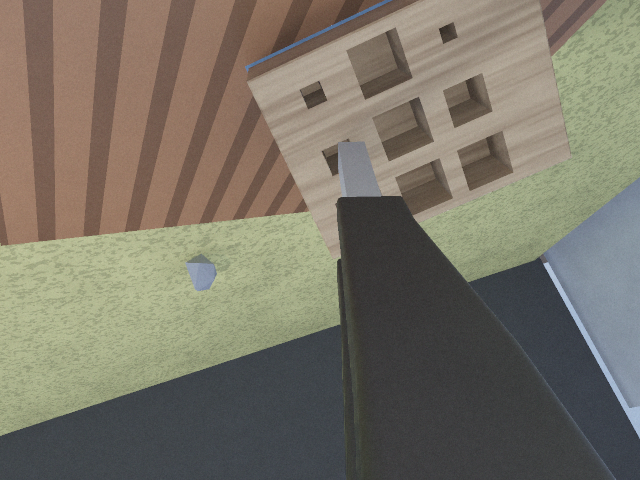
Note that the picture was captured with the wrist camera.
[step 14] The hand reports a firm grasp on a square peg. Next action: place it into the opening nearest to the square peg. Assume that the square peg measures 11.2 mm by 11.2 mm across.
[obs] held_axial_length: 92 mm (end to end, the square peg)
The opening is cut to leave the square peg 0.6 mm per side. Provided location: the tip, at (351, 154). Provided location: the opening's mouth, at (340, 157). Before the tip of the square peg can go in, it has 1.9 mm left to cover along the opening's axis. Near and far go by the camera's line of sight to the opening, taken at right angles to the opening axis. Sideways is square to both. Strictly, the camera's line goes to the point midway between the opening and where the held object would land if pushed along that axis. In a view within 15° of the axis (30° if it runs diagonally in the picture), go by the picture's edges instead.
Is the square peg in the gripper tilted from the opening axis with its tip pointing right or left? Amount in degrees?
right, 5 deg

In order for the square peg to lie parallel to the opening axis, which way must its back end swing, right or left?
right

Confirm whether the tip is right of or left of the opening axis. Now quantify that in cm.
right, 0.46 cm

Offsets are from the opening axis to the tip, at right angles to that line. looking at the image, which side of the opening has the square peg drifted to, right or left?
right

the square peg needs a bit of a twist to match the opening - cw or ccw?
ccw

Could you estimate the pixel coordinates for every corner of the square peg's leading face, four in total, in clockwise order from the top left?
(337, 142), (364, 141), (363, 166), (337, 167)

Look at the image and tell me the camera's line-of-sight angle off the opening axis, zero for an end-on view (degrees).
19 deg

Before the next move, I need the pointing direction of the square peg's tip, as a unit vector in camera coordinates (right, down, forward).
[-0.02, -0.46, 0.89]

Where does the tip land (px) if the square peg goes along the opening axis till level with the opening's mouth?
(350, 153)
